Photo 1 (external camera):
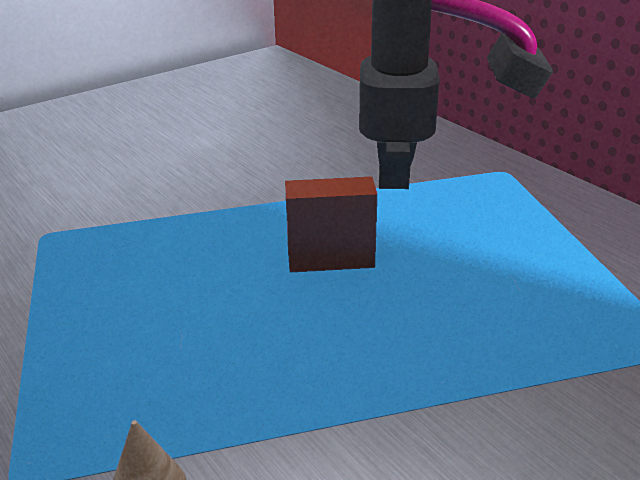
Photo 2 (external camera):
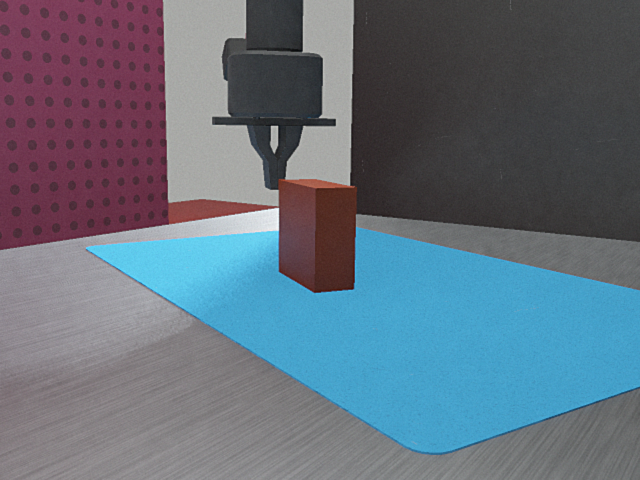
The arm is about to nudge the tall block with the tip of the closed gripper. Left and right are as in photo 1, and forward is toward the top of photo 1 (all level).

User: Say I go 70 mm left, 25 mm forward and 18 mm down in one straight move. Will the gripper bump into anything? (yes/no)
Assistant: yes
